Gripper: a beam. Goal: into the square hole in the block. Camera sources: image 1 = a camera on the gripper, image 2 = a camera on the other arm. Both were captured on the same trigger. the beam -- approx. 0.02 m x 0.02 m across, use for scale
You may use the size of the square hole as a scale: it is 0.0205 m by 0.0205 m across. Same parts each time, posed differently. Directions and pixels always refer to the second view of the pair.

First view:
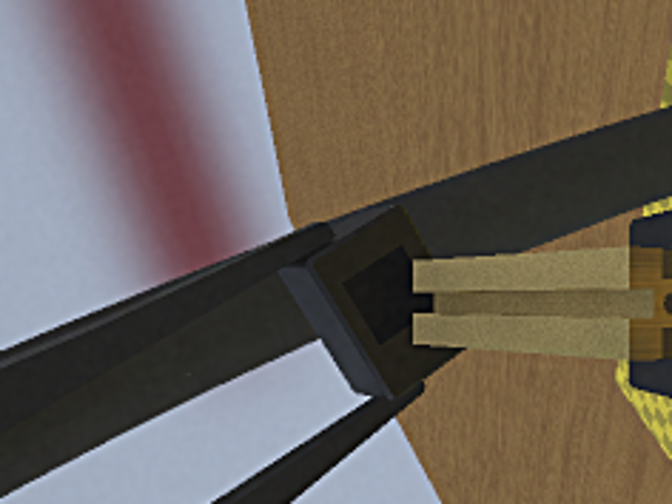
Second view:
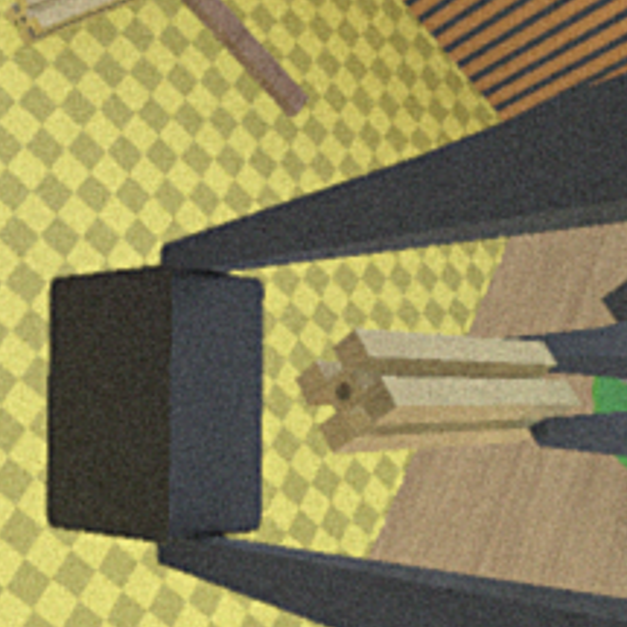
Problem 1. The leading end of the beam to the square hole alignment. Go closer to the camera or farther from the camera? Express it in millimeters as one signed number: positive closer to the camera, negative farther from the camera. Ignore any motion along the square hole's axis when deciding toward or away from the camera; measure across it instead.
-3.2
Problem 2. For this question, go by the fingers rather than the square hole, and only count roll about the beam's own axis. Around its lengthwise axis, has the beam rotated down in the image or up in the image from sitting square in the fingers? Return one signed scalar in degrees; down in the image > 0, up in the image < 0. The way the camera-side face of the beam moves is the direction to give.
0
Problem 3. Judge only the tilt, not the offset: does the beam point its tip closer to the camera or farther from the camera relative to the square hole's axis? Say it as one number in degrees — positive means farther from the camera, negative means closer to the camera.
0
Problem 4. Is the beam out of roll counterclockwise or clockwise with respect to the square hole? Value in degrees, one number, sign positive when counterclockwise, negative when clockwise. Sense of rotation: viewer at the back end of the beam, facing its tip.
-33
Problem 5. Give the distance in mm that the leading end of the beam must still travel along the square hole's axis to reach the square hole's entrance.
40.5 mm

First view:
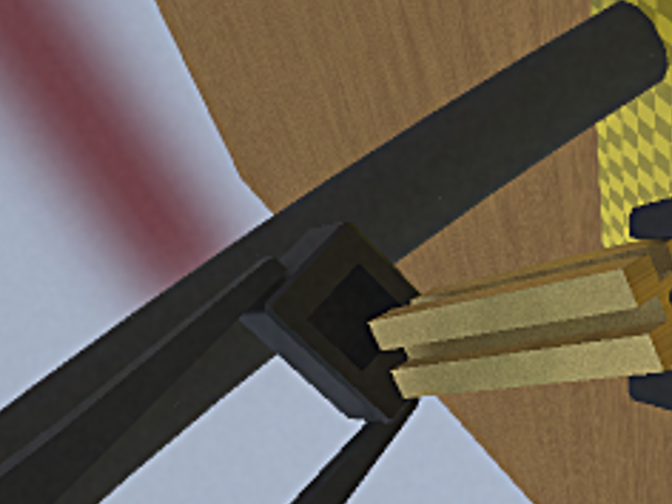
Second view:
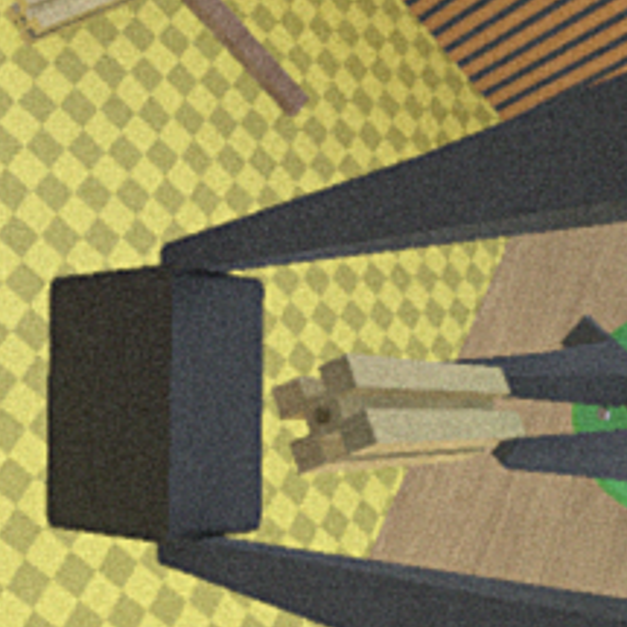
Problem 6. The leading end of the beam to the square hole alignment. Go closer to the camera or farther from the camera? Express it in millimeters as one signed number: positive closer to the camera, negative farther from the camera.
-4.3
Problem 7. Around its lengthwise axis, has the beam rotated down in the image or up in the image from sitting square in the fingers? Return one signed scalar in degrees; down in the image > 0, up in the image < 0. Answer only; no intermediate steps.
+24
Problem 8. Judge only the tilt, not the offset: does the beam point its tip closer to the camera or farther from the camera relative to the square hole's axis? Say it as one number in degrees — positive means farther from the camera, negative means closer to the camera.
-7
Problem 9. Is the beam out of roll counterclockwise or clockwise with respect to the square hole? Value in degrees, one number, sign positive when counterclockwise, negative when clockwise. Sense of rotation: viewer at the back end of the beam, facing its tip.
-22
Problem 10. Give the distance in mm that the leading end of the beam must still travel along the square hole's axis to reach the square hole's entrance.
31.6 mm

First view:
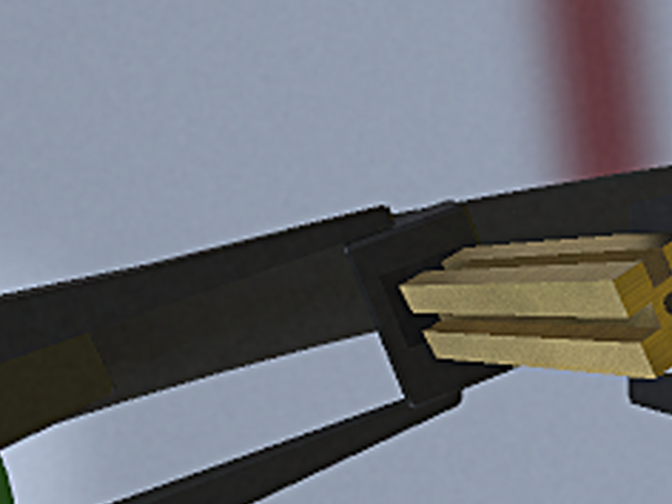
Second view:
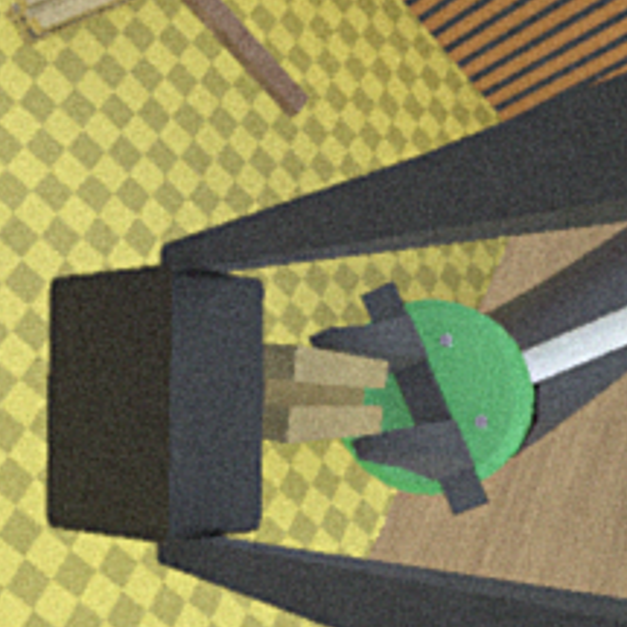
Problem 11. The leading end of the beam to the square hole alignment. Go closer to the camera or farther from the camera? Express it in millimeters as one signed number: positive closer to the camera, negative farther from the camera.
+3.4
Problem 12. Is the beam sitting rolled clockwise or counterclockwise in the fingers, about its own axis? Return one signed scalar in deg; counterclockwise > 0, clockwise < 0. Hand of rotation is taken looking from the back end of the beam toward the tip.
+29
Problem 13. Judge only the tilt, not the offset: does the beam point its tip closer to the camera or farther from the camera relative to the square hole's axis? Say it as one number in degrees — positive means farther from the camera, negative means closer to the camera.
-22
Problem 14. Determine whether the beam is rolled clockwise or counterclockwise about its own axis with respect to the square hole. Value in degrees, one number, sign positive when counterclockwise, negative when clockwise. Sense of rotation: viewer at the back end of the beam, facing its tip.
+6
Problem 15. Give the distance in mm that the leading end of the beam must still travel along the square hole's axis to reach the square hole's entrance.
15.6 mm
